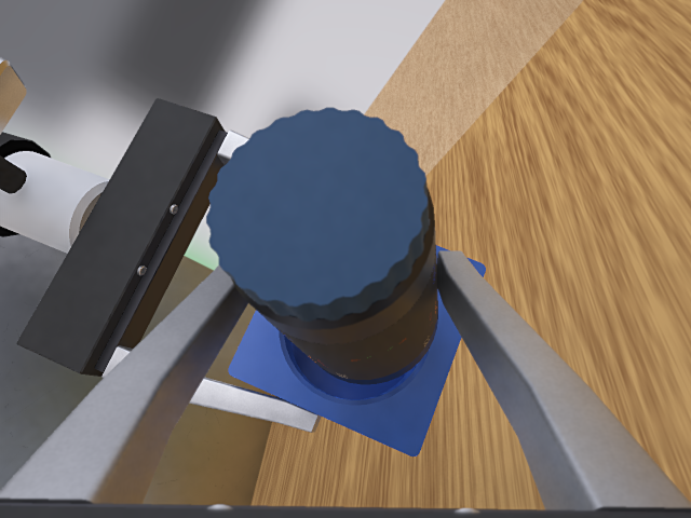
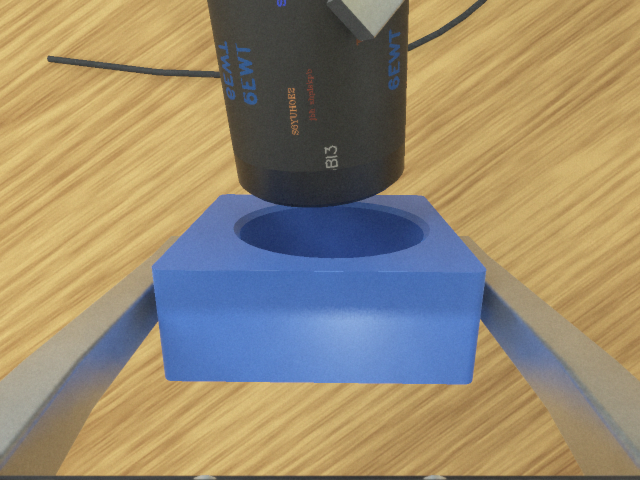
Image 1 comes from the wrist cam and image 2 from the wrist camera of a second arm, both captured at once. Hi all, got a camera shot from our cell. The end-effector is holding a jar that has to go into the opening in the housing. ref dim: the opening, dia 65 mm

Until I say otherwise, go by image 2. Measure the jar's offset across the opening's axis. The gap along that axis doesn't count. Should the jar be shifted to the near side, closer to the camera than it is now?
Yes
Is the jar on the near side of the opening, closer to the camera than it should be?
No
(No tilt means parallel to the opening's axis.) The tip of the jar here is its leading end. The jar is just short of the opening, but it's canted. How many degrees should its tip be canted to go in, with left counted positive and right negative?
+4°
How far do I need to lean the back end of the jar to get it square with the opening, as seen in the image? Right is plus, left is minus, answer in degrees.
4°
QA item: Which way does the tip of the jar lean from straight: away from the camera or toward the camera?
The tip leans 13° away from the camera.
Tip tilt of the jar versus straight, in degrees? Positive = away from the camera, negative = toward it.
+13°
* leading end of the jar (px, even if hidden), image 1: [367, 314]
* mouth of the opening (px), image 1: [355, 325]
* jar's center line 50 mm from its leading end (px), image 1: [346, 270]
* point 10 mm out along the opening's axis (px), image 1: [355, 322]
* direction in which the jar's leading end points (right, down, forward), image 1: [0.18, 0.39, 0.90]
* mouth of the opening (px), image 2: [331, 223]
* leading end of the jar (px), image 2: [321, 172]
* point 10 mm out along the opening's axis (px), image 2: [331, 196]
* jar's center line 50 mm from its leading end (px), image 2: [309, 16]
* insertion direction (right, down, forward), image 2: [0.00, 0.95, 0.32]
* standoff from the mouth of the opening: 18 mm
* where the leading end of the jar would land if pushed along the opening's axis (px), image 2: [320, 220]
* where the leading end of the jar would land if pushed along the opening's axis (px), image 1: [366, 320]
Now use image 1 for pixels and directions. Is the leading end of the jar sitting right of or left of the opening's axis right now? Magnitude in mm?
right, 5 mm
